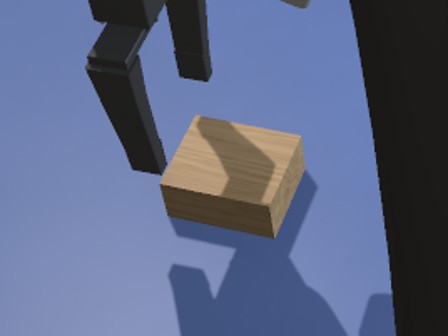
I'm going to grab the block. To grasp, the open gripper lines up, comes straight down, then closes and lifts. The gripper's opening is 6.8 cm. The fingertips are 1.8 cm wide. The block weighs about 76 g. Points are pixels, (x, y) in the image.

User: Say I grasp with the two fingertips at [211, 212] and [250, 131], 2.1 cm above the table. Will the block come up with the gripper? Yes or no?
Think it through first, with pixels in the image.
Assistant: Way in: clear.
The fingers overlap it by 1.0 cm from their tips.
Width at the pads: 5.8 cm
Once gripped, the pads press on it head-on.
Weight: about 76 g
Center of mass: [234, 175], 0.1 cm horizontally from the middle of where it's gripped
The pads can hold that.
Answer: Yes
